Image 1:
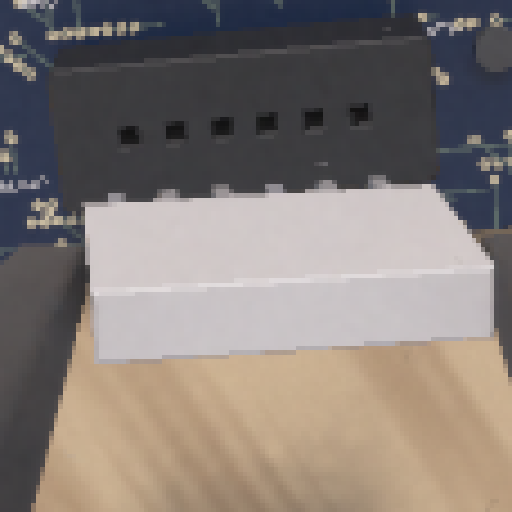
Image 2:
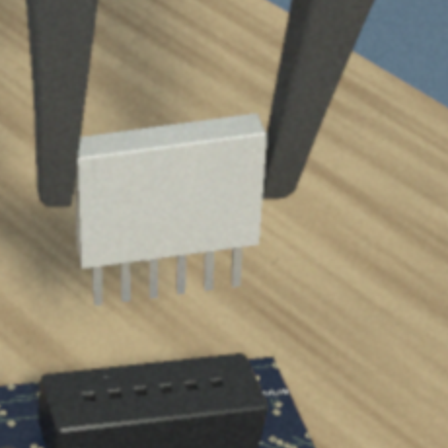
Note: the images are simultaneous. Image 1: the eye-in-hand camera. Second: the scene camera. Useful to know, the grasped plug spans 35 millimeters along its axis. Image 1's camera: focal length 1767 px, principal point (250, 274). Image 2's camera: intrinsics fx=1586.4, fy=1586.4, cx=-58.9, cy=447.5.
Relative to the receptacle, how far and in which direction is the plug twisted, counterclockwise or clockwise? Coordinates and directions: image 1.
It's twisted 3.8° clockwise.

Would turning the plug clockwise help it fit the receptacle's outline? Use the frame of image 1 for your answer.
No.

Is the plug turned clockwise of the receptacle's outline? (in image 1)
Yes.

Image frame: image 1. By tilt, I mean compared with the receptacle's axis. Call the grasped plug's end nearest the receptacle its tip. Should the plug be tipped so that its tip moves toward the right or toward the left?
Its tip should move toward the right.

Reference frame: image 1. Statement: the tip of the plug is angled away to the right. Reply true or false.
false

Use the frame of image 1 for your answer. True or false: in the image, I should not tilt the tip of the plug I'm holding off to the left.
True
